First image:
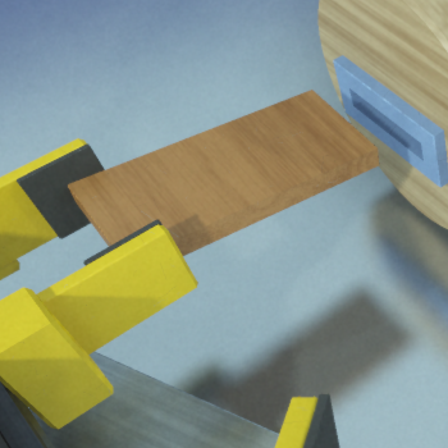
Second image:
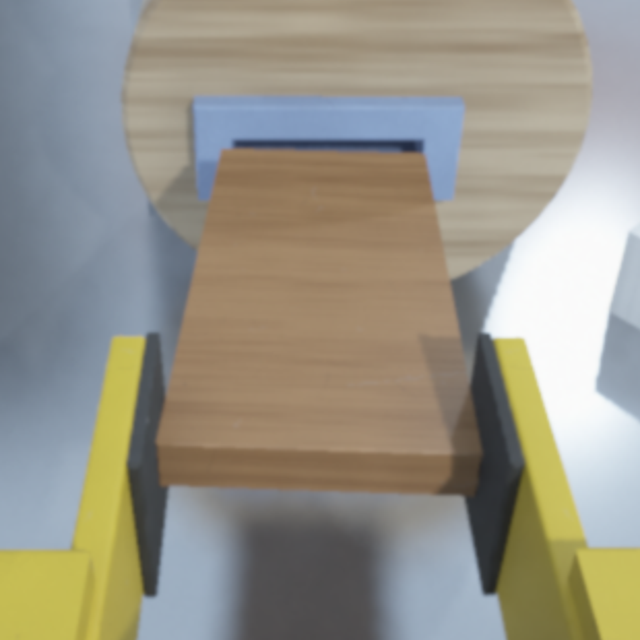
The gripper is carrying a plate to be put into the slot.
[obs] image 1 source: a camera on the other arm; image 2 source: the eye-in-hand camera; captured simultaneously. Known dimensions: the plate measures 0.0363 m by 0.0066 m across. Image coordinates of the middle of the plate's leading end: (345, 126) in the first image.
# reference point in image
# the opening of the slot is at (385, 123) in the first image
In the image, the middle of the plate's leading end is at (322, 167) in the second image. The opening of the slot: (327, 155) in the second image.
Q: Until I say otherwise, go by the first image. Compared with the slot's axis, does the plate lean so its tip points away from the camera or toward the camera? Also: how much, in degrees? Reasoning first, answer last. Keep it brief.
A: If it were straight, the plate would be seen about 69° from end-on
It's seen about 68° from end-on
Its back end leans 69 - 68 = 1° toward the camera, so its tip points away from the camera
Final answer: 1° away
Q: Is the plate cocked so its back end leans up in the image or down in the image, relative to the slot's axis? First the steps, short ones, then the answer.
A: Tip at (345, 126)
50 mm back along its center line: (192, 191)
If it were straight, that would be at (202, 208)
The difference has a component of 19.5 px up in the image
At about 3.75 px/mm, that's 19.5 / 3.75 = 5.2 mm
Its back end leans asin(5.2 / 50) = 6° that way, so its tip points down in the image
Final answer: Up
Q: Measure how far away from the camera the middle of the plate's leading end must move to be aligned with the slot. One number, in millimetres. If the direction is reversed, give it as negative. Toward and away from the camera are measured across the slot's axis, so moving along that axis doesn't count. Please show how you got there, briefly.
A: The first image: tip at (345, 126), slot at (385, 123)
The second image: tip at (322, 167), slot at (327, 155)
Let g be the gap along the axis, d the offset away from the first image's camera, and s the offset downward in the first image
s ≈ -5.4 mm
In the first image it looks 11.2 mm out along the axis: 0.92 g + 0.39 d = 11.2
In the second image it looks -1.0 mm across the axis (right is positive): -0.79 d + 0.61 s = -1.0
Solving: g = 13.4 mm, d = -2.9 mm
Final answer: +2.9
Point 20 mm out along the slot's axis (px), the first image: (335, 153)
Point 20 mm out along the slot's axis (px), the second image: (332, 215)
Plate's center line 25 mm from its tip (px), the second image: (321, 238)
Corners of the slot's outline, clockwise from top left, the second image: (231, 139), (424, 139), (421, 172), (232, 172)
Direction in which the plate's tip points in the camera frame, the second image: [0.04, -0.50, 0.86]
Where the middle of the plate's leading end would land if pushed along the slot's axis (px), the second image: (319, 129)
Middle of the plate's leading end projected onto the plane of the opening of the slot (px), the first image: (379, 106)
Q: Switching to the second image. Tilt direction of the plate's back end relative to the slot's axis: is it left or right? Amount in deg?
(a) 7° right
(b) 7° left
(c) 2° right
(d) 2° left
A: d
